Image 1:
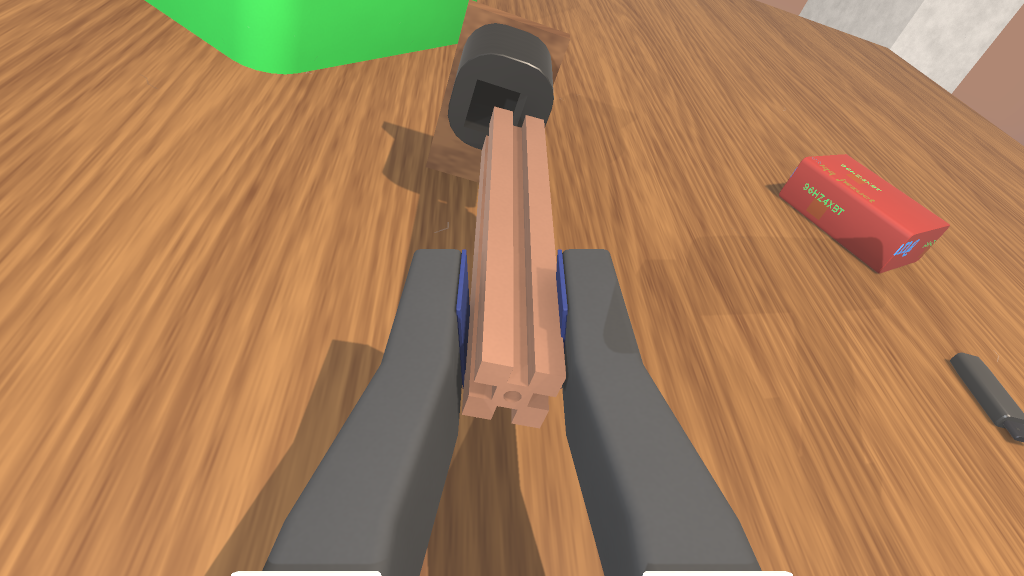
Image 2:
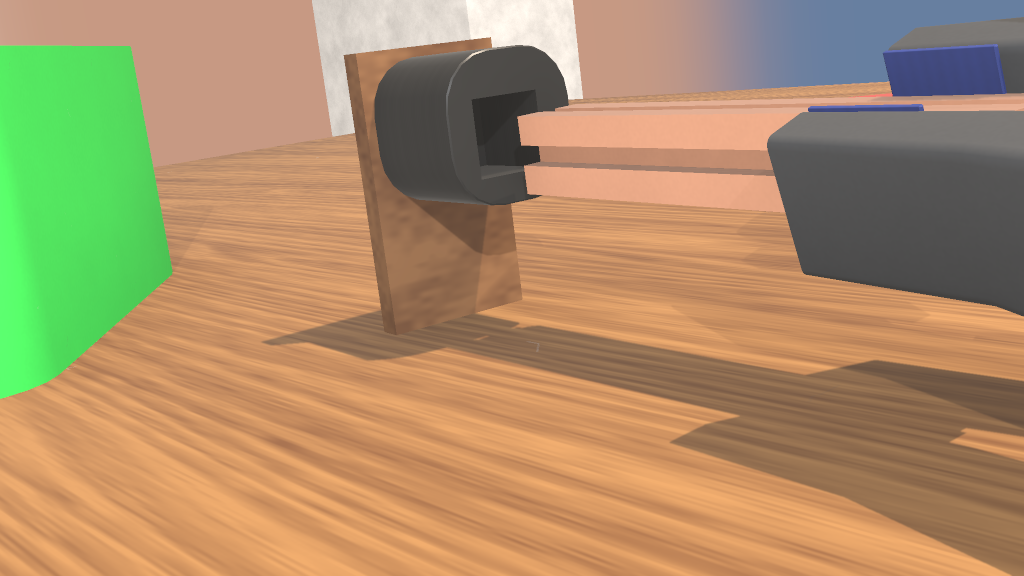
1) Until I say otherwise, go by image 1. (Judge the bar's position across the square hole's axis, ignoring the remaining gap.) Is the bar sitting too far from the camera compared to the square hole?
Yes

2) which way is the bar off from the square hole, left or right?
right

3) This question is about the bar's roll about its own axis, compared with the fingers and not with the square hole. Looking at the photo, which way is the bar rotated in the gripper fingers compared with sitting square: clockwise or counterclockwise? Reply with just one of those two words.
clockwise

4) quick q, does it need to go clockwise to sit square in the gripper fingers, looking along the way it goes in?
no

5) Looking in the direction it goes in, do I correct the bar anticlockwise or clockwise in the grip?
anticlockwise

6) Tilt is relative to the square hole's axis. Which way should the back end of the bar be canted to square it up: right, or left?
It should be canted left.

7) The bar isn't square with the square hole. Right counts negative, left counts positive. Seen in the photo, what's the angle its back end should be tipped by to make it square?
2°

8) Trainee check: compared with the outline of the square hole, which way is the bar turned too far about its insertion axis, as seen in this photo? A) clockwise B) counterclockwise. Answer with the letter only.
B
